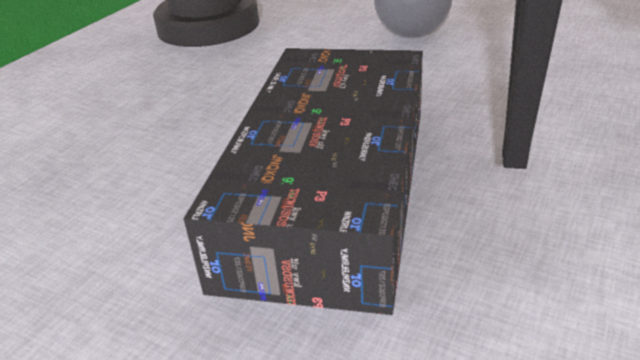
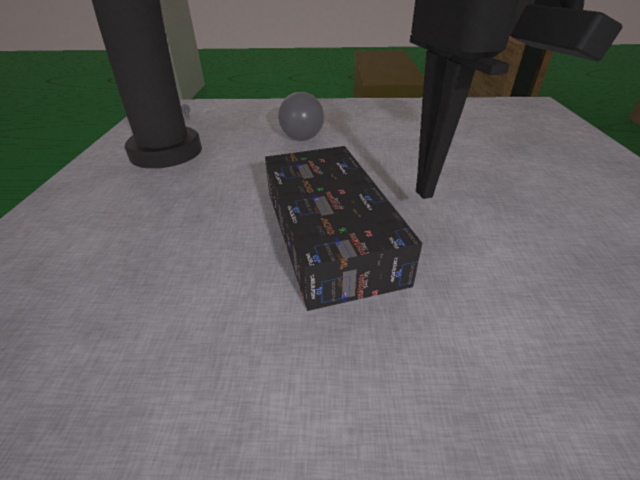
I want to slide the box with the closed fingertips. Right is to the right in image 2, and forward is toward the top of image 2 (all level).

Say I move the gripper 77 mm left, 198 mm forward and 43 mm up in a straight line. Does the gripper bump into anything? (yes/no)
no
